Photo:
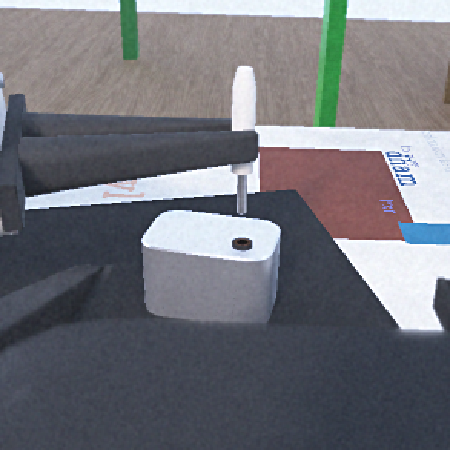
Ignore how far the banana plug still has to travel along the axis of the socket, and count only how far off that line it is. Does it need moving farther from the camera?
No.
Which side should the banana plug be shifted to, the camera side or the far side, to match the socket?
The camera side, 2 mm.
